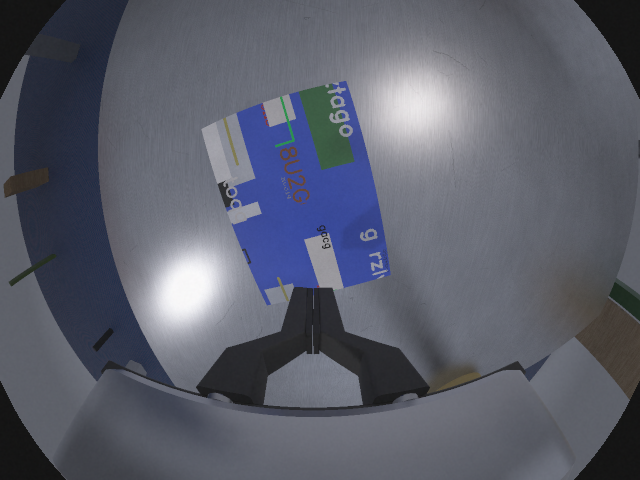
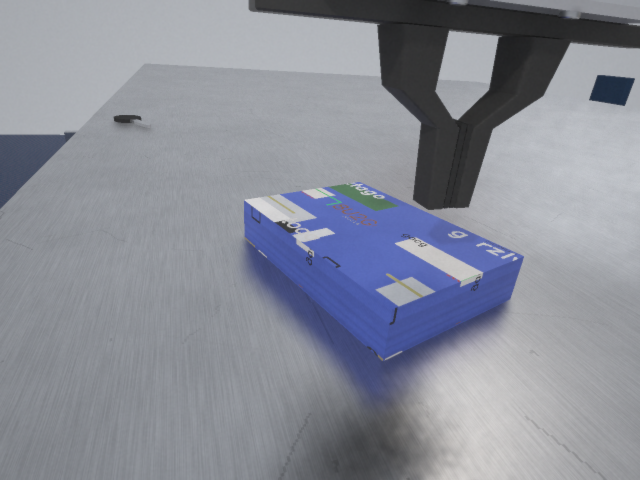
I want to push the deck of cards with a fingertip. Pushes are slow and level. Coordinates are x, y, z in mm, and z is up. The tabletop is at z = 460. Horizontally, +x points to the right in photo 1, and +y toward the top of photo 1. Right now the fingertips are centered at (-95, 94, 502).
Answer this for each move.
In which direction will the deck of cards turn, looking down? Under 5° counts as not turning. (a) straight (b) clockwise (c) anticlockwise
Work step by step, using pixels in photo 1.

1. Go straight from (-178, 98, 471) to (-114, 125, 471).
Center of mass: (301, 199)
Path: (177, 256) to (274, 207)
Looking along the push, its line passes 1 mm left of the center of mass.
That leaves almost no lever to turn it.
Answer: a
